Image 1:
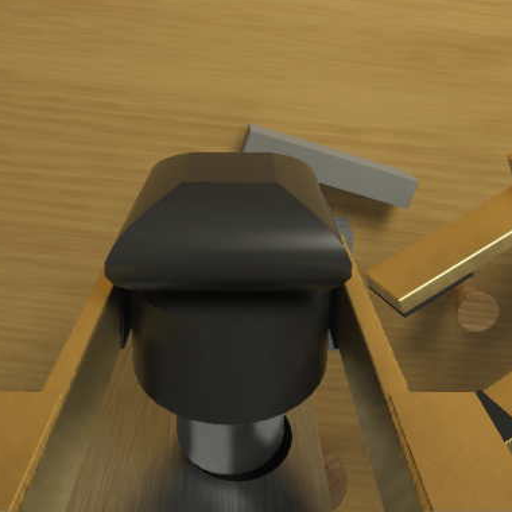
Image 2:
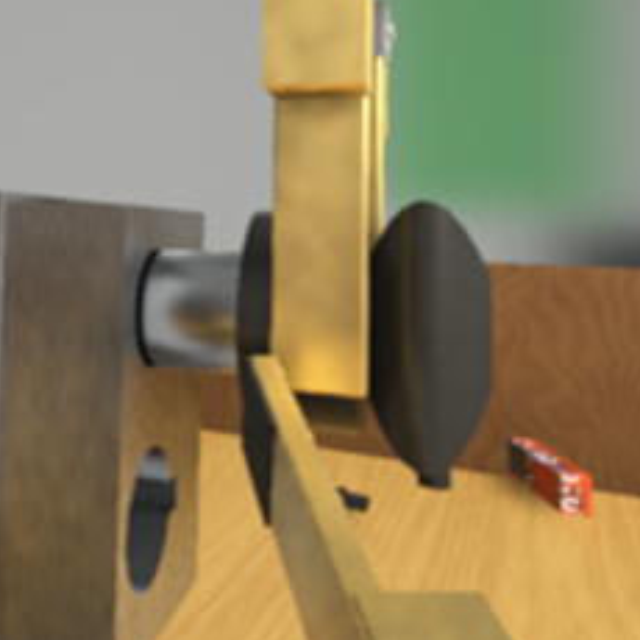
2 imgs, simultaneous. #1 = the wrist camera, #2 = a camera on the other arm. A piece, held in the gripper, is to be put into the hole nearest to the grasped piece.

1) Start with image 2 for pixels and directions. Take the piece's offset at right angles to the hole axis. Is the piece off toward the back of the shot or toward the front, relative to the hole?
Toward the back
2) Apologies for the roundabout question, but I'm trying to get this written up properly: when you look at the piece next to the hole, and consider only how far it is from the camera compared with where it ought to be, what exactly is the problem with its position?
It's too far from the camera
